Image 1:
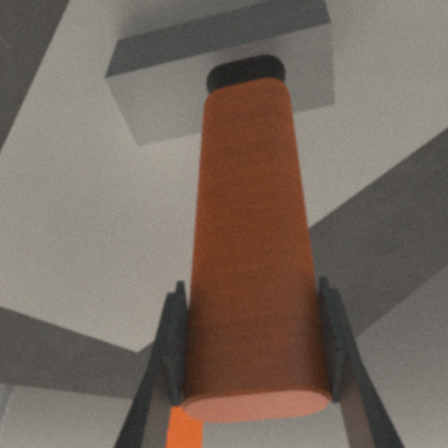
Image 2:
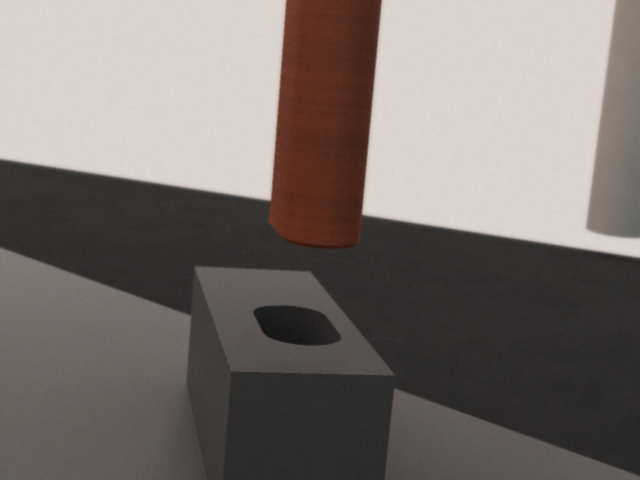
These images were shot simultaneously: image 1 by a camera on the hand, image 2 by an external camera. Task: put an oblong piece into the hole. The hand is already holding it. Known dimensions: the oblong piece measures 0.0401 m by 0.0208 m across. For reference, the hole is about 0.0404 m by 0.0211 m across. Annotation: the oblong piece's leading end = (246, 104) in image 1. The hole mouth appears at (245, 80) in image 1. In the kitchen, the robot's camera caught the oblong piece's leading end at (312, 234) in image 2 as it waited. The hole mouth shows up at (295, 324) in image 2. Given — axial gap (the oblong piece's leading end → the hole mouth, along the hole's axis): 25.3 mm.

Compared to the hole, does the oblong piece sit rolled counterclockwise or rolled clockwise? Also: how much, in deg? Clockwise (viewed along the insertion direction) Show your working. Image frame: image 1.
Across its tip, its midline runs from (207, 113) to (287, 95)
Matched to the hole, that would run from (207, 112) to (287, 95)
So it's rolled about 0°
Answer: 0°
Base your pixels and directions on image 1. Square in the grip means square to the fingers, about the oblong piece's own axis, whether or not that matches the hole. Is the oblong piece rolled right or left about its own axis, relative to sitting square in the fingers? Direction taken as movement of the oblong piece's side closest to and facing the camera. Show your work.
Across its tip, its midline runs from (207, 113) to (287, 95)
Square in the fingers, that would run from (205, 105) to (287, 102)
So it's rolled about 11° left
Answer: left
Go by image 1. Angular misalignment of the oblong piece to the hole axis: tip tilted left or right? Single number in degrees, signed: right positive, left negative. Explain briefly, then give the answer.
Tip at (246, 104)
50 mm back along its center line: (248, 175)
If it were straight, that would be at (249, 175)
The difference has a component of 0.4 px left
At about 2.56 px/mm, that's 0.4 / 2.56 = 0.2 mm
Its tail end leans asin(0.2 / 50) = 0° that way
Answer: 0
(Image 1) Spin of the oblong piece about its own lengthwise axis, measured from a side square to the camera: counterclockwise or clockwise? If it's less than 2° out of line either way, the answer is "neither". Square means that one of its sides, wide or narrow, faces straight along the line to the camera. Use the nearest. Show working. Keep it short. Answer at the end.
Across its tip, its midline runs from (207, 113) to (287, 95)
Square to the camera, that would run from (205, 105) to (287, 102)
So it's rolled about 11° counterclockwise
Answer: counterclockwise
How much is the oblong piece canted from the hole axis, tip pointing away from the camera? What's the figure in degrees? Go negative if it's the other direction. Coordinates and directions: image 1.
0
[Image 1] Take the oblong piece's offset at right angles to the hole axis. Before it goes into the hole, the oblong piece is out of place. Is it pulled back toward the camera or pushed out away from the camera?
Pulled back
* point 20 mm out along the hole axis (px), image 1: (246, 102)
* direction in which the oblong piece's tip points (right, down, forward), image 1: [-0.01, -0.82, 0.57]
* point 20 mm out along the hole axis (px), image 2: (302, 252)
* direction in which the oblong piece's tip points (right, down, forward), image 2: [-0.08, 0.98, 0.18]
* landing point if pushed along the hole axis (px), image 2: (304, 324)
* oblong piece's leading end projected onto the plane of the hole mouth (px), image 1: (245, 75)
